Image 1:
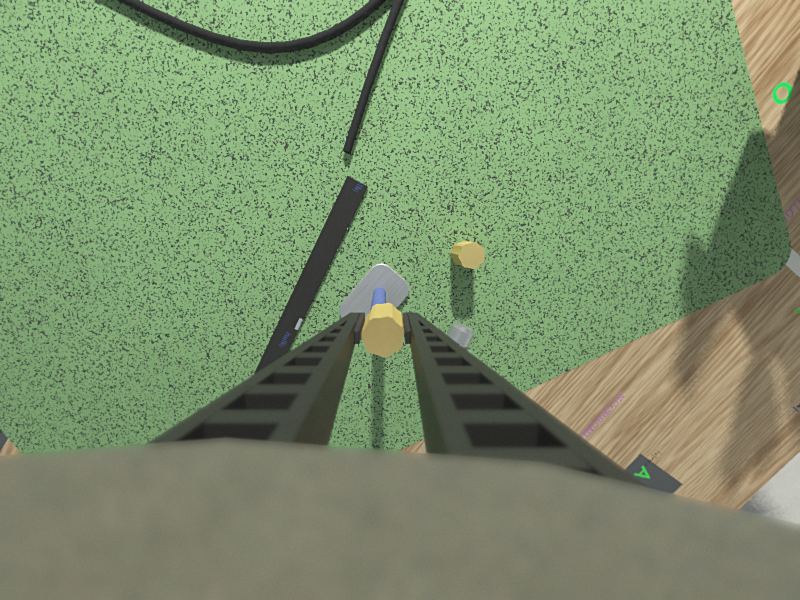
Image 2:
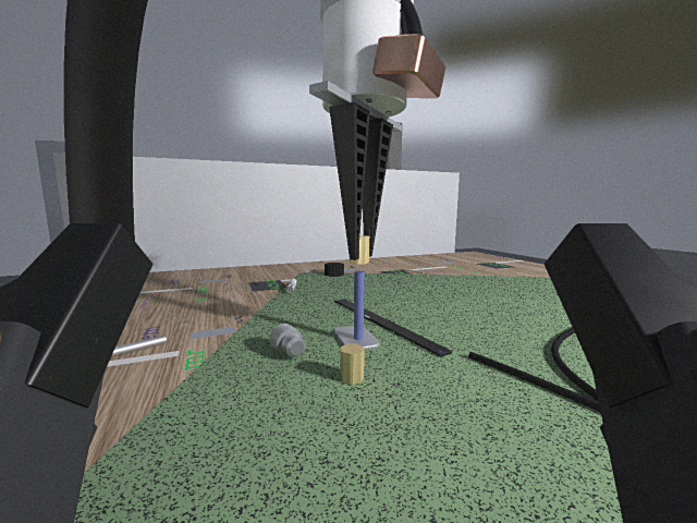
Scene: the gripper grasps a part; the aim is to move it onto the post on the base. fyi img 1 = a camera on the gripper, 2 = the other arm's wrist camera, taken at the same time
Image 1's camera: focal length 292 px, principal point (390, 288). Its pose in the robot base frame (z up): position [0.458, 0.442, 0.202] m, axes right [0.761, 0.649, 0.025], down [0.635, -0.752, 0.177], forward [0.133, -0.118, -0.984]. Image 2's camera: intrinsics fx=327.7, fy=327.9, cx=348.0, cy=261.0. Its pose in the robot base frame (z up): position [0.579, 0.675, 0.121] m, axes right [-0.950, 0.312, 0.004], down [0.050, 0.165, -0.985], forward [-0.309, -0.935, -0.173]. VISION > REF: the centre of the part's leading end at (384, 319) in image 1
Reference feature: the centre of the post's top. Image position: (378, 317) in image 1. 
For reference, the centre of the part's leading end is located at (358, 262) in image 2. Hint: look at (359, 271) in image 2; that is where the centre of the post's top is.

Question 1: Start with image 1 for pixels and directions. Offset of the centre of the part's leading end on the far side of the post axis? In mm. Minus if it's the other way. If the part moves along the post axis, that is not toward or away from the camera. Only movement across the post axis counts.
-1

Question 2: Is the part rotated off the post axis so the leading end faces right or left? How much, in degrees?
1° right

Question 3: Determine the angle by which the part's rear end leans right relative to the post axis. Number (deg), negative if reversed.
-1

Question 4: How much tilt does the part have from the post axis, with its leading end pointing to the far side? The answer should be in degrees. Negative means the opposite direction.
0
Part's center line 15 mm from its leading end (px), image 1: (383, 330)
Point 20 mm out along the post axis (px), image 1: (377, 330)
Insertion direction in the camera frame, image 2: [0.00, 0.98, 0.17]
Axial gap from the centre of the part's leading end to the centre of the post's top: 8 mm
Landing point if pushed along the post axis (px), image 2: (358, 272)
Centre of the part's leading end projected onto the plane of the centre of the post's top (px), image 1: (384, 315)
